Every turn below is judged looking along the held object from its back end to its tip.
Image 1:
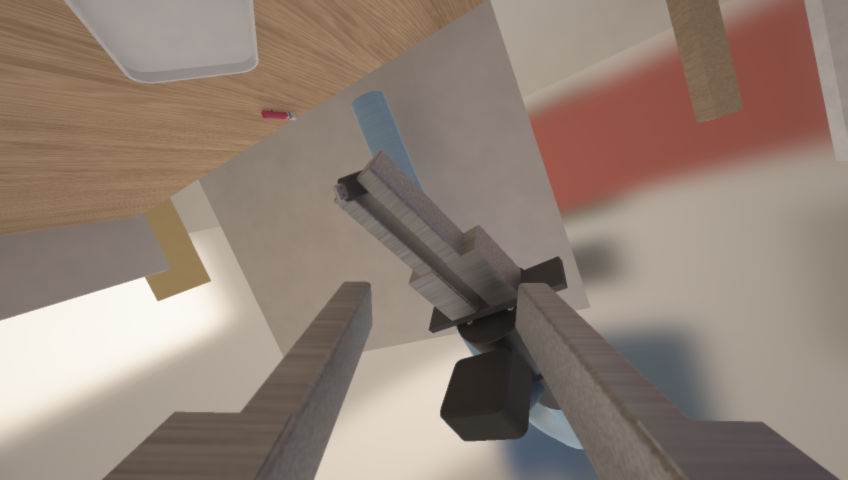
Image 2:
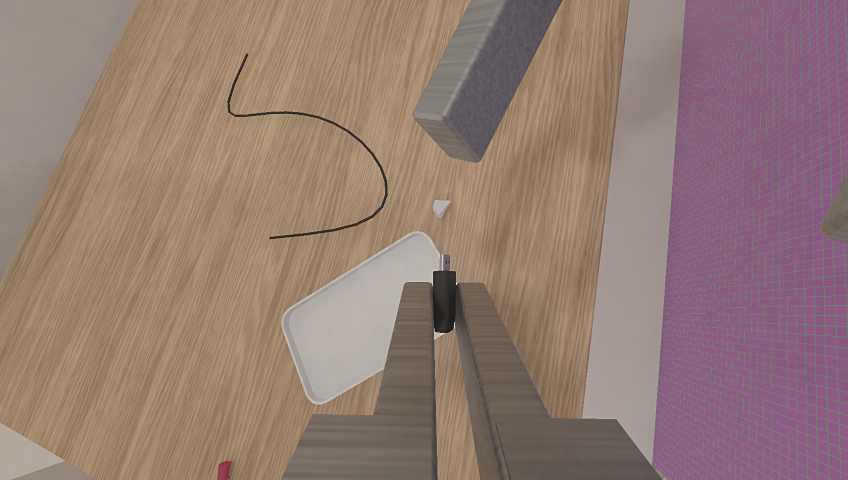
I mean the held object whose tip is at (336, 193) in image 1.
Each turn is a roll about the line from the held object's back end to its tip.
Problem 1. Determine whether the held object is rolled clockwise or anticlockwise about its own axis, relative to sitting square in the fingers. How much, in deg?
anticlockwise, 21°
